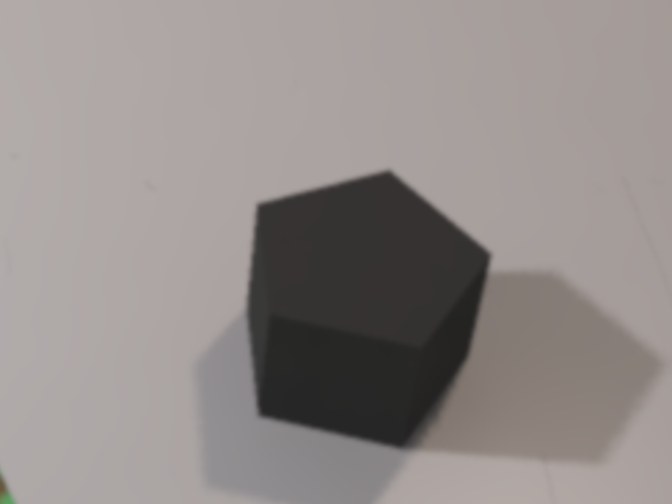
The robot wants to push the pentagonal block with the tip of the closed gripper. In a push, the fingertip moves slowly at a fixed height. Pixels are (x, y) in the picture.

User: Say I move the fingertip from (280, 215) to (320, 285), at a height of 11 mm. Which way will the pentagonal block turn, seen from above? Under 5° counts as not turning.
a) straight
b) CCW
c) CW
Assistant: a
